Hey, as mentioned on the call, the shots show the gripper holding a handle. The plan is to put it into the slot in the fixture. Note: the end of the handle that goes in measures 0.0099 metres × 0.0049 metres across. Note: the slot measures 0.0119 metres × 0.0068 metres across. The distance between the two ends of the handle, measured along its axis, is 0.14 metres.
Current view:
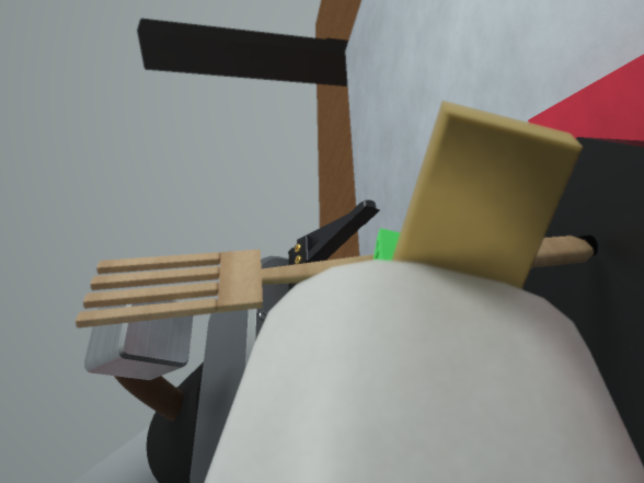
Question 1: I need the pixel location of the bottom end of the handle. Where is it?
(587, 248)
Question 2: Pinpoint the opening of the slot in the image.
(585, 246)
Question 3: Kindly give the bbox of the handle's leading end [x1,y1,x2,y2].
[581, 240, 593, 255]
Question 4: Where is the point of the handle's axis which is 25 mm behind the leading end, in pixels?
(520, 253)
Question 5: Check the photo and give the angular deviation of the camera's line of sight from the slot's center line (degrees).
51
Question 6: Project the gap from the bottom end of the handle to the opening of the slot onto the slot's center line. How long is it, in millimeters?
4.4 mm
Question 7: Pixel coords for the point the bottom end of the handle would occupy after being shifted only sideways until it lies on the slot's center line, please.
(574, 246)
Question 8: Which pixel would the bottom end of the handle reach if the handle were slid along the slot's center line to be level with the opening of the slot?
(598, 247)
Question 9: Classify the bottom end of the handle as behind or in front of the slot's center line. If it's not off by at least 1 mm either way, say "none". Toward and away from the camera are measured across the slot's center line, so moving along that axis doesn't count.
in front
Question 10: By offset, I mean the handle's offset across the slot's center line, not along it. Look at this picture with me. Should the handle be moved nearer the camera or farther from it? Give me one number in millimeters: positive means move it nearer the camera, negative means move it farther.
-5.9 mm
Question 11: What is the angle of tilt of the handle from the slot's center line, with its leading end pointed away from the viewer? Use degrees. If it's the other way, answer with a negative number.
0
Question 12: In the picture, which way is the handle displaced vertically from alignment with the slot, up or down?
Down
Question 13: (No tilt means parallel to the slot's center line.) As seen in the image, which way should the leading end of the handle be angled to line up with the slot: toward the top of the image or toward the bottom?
bottom
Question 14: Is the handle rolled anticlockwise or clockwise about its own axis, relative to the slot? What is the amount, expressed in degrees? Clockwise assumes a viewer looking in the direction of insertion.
43° clockwise
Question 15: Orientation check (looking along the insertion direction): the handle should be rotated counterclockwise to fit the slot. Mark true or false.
True
